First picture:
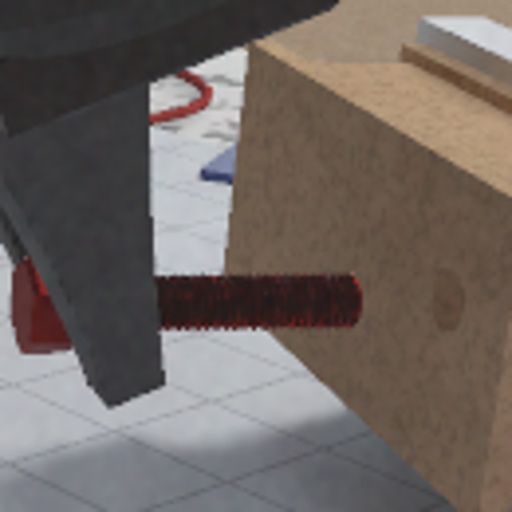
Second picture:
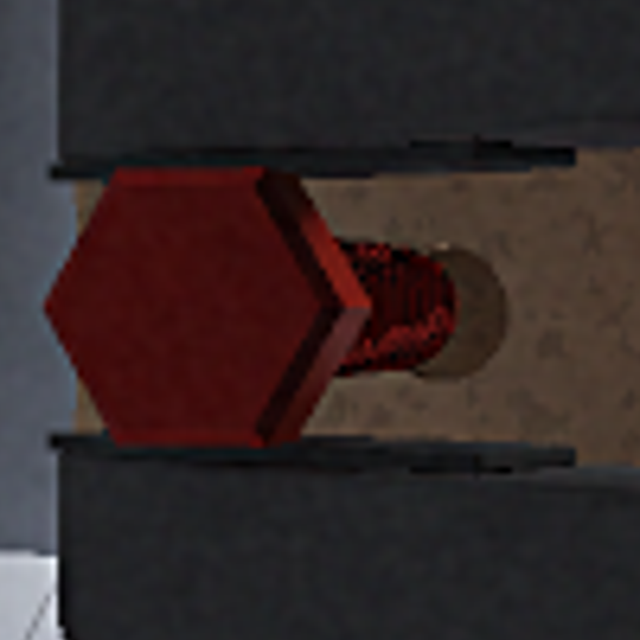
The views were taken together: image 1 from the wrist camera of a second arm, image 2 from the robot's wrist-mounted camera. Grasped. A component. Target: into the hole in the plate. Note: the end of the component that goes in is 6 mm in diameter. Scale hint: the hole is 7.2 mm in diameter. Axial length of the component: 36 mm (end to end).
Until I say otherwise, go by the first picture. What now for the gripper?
It's lined up and straight, so guide it straight in.
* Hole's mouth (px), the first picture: (447, 300)
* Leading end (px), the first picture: (351, 300)
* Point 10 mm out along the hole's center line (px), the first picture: (360, 301)
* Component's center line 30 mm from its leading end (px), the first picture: (80, 303)
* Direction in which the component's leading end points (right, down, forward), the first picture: [0.98, 0.00, 0.21]
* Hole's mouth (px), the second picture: (441, 313)
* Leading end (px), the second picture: (400, 307)
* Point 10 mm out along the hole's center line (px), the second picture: (403, 313)
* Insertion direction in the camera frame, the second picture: [0.43, 0.00, 0.90]
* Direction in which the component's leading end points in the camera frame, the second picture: [0.43, 0.00, 0.90]
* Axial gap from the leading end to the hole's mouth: 10.8 mm
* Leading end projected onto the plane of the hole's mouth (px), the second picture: (441, 307)
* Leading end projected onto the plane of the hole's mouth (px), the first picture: (445, 299)
